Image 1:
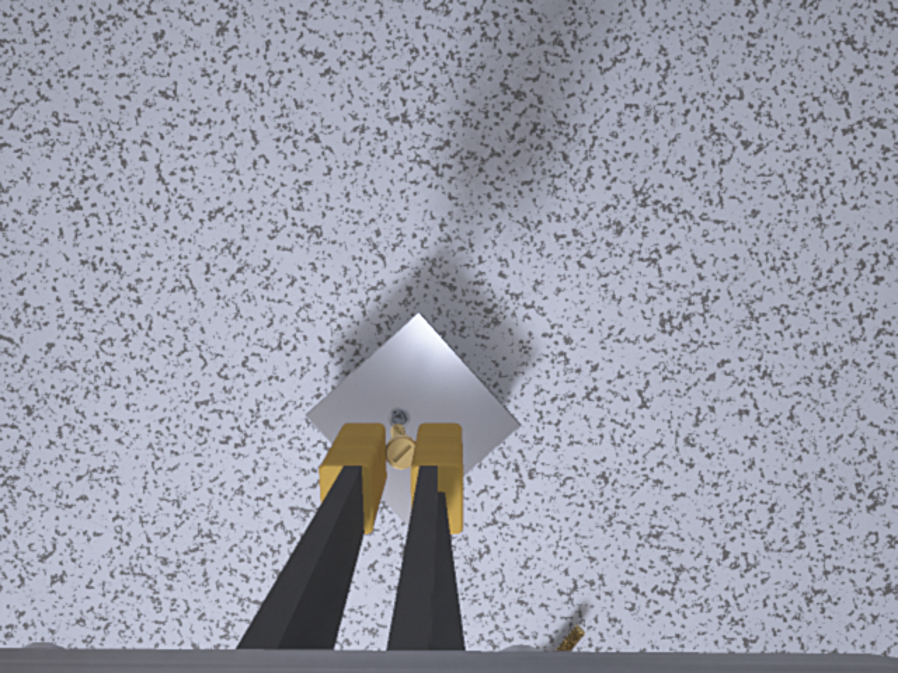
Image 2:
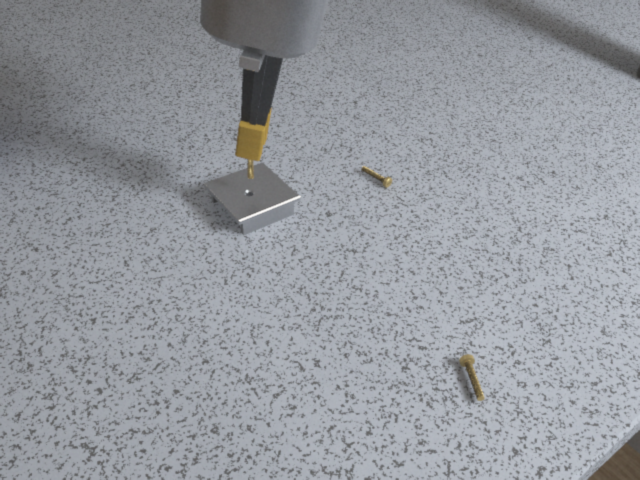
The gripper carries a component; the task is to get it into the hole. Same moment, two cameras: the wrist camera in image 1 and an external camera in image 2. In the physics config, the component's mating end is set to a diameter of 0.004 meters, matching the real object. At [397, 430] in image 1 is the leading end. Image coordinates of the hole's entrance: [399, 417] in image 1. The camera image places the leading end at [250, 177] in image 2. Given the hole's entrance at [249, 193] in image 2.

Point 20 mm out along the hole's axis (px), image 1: [391, 433]
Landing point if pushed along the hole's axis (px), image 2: [251, 192]
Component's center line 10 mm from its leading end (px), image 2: [250, 163]
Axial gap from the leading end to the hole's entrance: 11.8 mm
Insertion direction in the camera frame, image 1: [0.01, -0.06, 1.00]
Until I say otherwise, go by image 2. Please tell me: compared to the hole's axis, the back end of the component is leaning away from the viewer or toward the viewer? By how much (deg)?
Away, 8°
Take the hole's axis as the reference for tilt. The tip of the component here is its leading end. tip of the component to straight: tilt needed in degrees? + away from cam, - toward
+8°
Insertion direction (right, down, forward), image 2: [-0.05, 0.74, 0.67]
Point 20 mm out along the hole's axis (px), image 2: [248, 167]
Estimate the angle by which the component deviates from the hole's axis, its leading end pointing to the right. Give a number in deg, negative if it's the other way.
-1
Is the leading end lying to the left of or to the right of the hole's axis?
Right
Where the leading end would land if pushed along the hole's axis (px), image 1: [402, 421]
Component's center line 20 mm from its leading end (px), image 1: [401, 448]
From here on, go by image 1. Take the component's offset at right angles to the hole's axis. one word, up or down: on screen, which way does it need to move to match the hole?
up
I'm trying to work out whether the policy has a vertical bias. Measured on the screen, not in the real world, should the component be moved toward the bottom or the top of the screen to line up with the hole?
Top
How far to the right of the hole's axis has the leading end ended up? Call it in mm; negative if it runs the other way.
0.8
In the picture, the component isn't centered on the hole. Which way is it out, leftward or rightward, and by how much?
Rightward, 0.8 mm
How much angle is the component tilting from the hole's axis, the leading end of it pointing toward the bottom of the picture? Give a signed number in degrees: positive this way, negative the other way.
1
